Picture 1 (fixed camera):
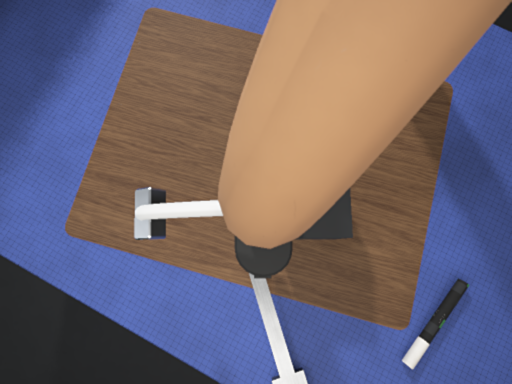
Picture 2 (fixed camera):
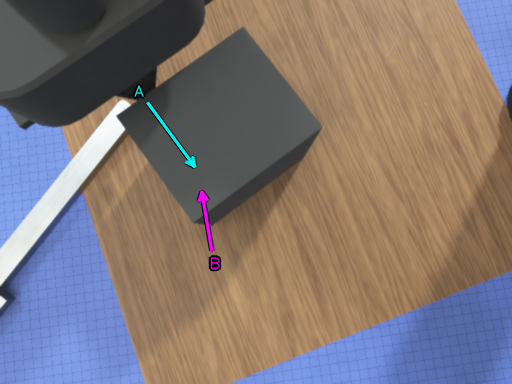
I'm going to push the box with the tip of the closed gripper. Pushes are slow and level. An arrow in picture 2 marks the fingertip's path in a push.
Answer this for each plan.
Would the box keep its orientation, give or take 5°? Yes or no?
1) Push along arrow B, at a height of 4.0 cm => No
